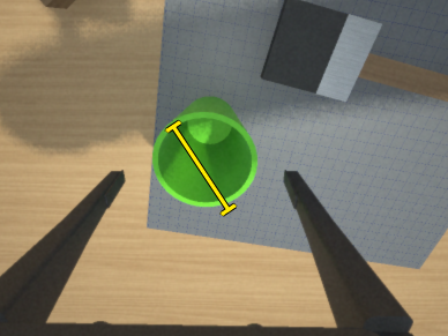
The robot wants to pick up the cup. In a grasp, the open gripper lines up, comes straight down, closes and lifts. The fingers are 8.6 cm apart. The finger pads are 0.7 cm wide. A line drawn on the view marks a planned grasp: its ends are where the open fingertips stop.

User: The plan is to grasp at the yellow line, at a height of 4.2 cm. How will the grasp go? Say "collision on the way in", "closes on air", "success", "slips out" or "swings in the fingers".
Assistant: collision on the way in
